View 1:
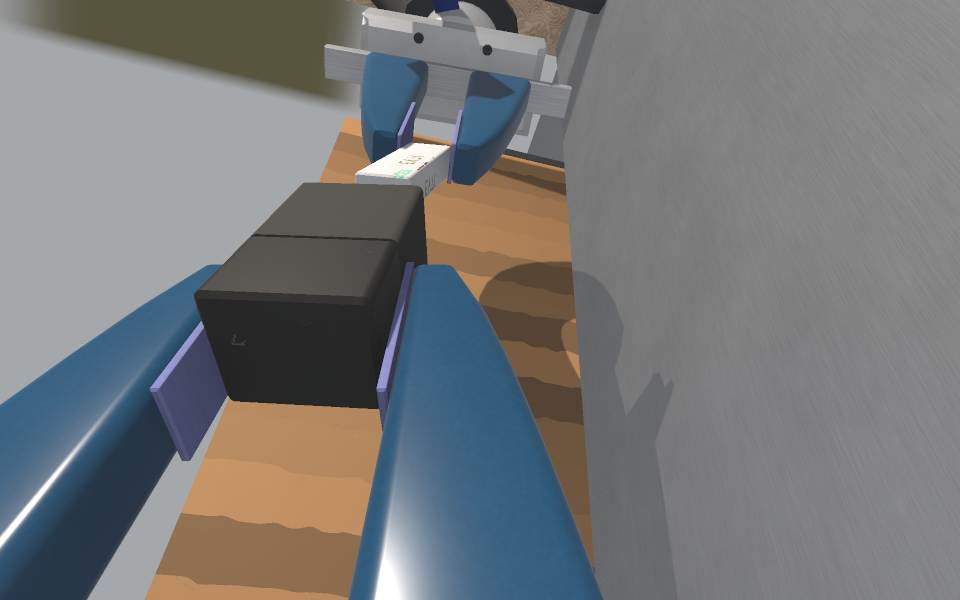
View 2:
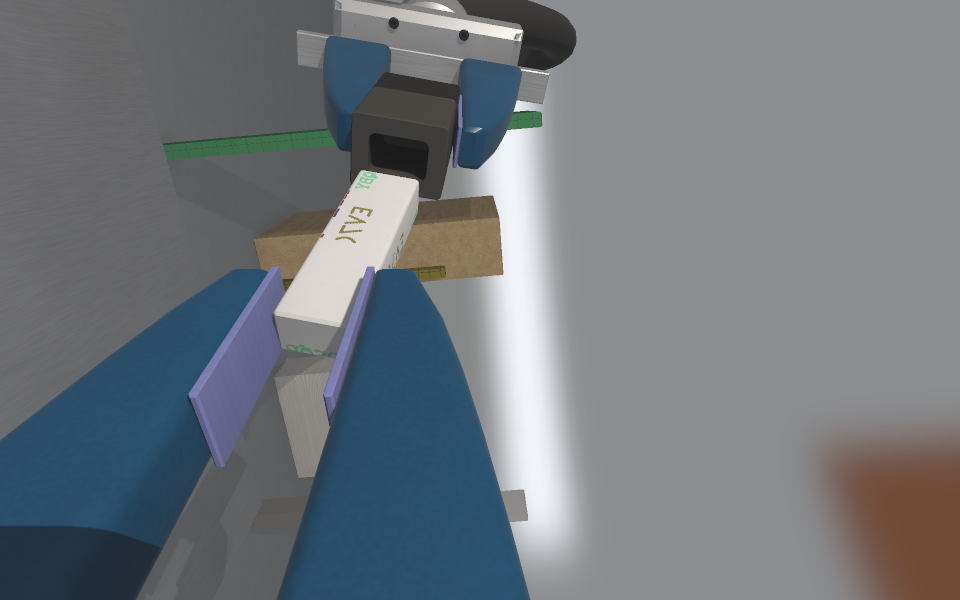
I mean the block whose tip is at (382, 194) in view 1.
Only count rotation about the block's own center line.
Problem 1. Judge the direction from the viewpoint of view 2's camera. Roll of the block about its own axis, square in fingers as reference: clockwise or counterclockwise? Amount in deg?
clockwise, 6 degrees
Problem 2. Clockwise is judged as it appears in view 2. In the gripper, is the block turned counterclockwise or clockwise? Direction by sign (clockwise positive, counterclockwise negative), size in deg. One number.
6
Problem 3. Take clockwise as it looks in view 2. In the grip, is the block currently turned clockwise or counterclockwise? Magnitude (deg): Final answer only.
clockwise, 6 degrees
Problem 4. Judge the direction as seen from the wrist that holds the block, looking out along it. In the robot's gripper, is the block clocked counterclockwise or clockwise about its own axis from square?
clockwise
